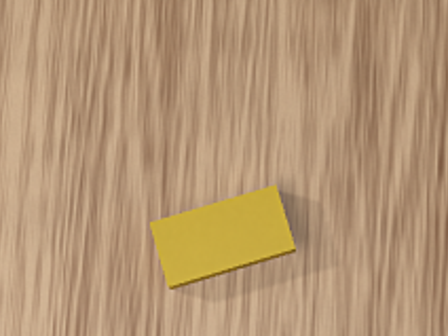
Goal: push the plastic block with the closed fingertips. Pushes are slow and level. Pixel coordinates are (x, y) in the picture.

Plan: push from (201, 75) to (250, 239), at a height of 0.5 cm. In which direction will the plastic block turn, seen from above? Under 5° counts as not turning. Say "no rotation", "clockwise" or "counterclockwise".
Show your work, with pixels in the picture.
In the picture, it goes mostly down.
The center of mass is at (223, 237).
The push's line passes right of the center of mass.
Pushing down, right of the center of mass, turns it clockwise.
Answer: clockwise
